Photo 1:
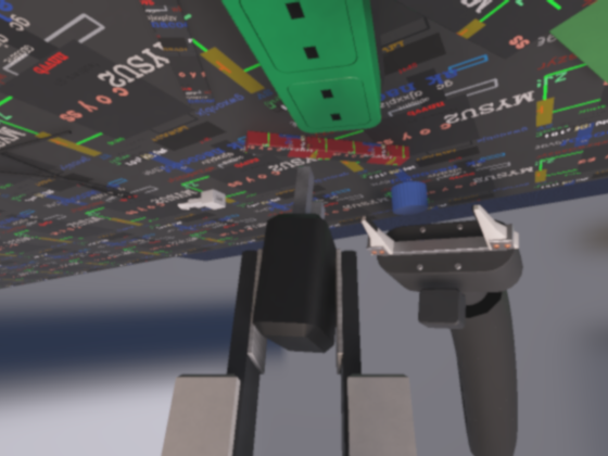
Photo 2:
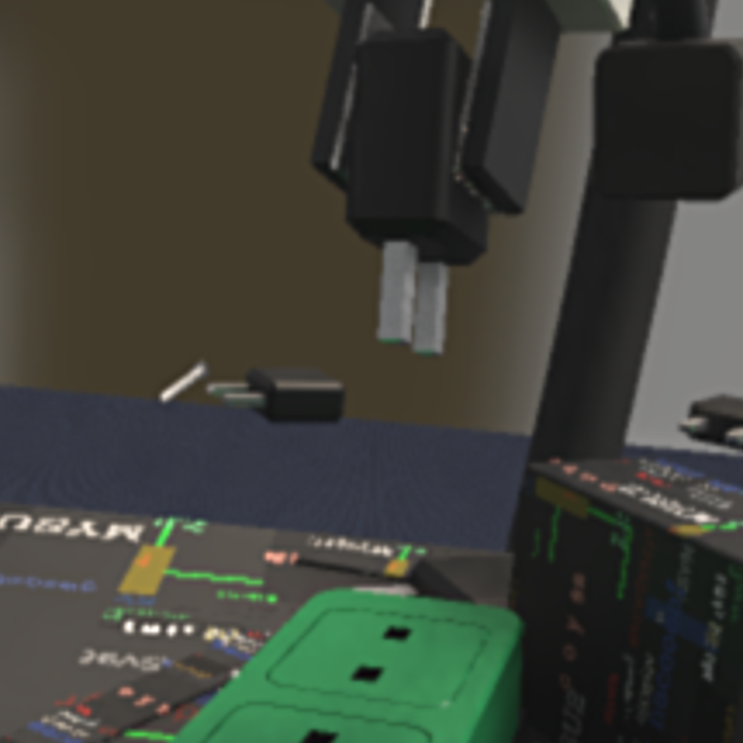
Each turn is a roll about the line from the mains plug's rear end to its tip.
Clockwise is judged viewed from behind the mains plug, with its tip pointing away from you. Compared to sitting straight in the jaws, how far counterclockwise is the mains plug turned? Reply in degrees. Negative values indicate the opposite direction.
9
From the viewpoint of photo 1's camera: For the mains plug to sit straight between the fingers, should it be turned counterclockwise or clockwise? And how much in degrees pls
9 degrees clockwise
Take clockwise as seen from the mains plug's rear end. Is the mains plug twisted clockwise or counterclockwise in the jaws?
counterclockwise
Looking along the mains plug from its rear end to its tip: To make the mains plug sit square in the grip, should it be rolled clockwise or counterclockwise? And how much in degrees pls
9 degrees clockwise
